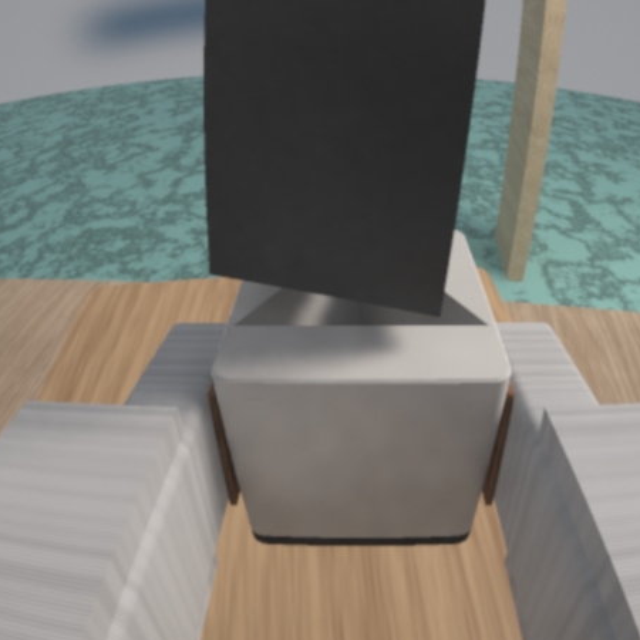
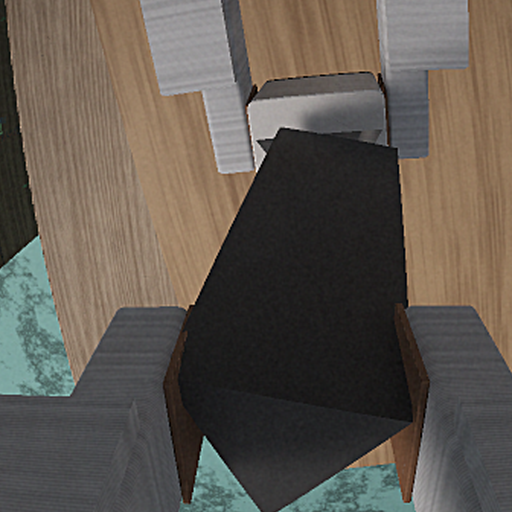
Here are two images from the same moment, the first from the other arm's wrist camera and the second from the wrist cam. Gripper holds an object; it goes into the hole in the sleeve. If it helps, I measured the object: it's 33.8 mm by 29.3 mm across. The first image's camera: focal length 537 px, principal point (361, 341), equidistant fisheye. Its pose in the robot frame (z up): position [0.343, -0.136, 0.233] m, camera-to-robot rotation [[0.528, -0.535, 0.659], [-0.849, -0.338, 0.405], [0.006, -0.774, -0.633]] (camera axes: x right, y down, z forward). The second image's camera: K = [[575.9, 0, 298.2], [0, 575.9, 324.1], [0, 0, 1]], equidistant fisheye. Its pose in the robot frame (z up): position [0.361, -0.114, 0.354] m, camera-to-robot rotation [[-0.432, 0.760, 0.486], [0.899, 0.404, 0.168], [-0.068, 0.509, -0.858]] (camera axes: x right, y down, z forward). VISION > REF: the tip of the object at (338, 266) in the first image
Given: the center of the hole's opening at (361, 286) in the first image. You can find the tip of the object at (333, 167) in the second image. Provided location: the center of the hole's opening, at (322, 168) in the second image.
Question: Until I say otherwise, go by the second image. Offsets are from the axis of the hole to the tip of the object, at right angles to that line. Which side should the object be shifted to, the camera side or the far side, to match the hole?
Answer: The far side, 2 mm.
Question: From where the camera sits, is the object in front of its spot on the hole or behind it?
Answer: in front
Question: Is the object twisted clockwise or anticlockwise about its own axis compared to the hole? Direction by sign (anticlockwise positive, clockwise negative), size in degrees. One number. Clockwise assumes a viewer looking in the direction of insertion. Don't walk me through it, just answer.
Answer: -14
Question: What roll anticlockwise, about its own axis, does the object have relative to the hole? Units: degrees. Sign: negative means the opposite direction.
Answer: -14
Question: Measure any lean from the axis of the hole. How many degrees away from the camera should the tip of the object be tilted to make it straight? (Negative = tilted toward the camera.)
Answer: 5°
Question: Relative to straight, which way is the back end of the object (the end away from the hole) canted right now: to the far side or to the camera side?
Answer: Far side
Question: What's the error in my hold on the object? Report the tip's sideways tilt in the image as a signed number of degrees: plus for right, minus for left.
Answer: 4°
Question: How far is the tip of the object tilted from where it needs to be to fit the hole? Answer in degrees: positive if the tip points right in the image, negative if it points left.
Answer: +4°
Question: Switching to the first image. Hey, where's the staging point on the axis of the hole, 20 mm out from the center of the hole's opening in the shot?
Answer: (361, 166)
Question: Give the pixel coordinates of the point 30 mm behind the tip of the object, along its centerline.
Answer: (351, 66)
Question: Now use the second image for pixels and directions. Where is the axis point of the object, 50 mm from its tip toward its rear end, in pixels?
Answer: (316, 253)
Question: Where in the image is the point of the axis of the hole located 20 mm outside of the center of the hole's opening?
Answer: (320, 190)
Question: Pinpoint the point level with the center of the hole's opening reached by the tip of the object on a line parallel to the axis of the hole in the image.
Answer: (333, 163)
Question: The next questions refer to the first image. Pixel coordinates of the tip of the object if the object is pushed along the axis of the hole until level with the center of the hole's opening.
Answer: (339, 291)
